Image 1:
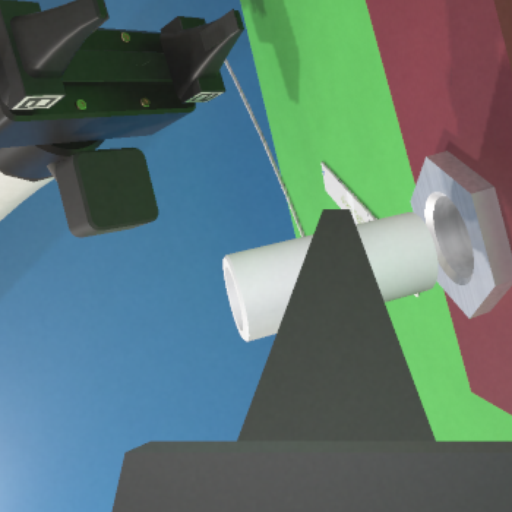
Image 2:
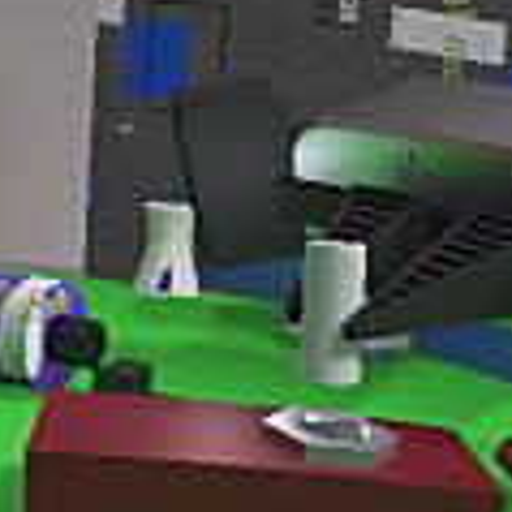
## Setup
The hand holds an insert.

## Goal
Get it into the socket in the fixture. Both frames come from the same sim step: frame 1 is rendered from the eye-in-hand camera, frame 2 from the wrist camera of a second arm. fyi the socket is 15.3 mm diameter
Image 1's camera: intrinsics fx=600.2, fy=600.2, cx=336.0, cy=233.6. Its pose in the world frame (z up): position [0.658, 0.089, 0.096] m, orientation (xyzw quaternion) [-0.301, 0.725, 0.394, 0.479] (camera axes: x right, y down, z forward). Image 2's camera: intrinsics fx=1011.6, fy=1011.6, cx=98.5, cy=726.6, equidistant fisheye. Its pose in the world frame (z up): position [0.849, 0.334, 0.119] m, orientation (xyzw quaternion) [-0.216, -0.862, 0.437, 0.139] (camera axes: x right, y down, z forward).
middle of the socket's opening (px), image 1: [448, 238]
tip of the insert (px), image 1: [417, 251]
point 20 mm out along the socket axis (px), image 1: [344, 272]
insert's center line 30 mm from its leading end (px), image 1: [237, 297]
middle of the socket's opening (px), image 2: [331, 427]
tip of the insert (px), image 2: [328, 378]
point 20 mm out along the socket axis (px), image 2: [344, 339]
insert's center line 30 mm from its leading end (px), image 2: [335, 245]
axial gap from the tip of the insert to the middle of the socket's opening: 9.0 mm
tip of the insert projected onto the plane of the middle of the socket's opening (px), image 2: [323, 416]
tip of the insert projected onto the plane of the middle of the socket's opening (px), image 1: [466, 235]

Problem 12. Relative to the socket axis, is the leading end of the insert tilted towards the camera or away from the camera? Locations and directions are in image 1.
away

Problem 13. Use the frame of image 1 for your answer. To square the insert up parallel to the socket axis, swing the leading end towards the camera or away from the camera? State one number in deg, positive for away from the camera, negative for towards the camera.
-5

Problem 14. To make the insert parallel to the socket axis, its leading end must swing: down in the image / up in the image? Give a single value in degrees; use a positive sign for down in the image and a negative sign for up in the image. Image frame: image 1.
-3

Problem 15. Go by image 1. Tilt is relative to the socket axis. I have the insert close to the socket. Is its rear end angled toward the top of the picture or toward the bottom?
Top

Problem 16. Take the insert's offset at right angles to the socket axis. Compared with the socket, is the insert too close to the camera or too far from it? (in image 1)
Too close

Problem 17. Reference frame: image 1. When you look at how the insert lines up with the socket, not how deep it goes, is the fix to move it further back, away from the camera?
Yes
